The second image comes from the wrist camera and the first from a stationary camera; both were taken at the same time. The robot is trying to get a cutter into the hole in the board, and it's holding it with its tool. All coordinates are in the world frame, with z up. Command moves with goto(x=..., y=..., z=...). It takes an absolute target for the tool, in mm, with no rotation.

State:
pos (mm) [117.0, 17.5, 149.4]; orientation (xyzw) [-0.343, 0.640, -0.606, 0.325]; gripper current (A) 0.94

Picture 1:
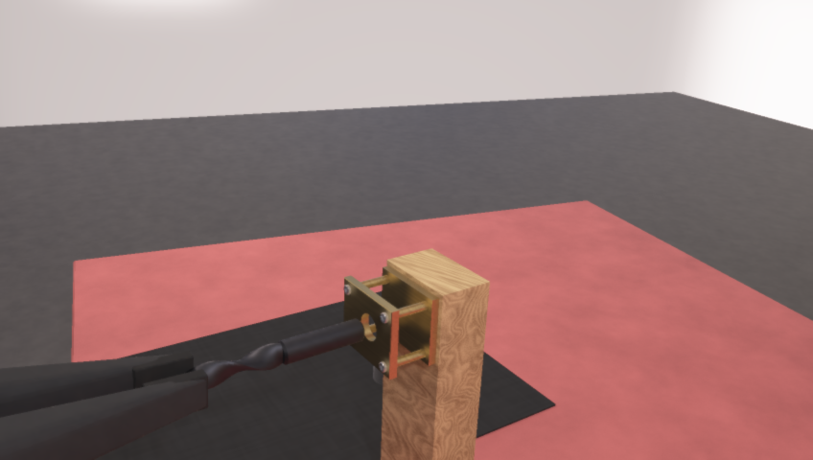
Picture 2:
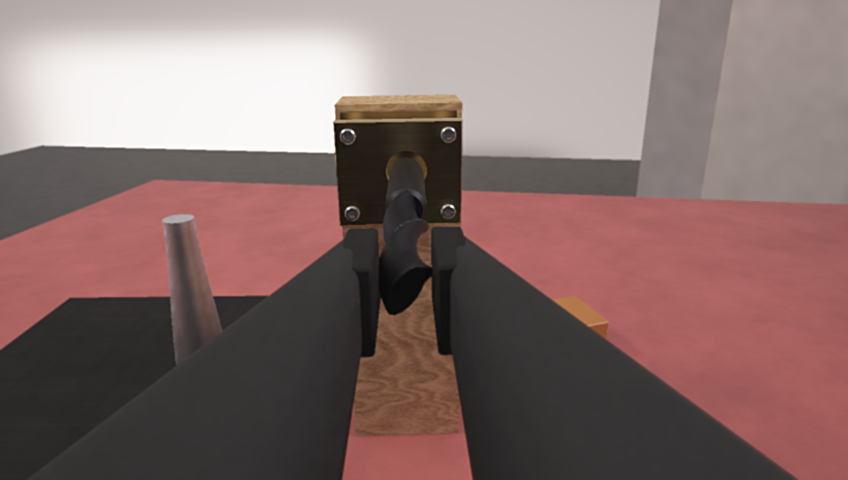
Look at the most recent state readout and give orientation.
[-0.343, 0.640, -0.606, 0.325]
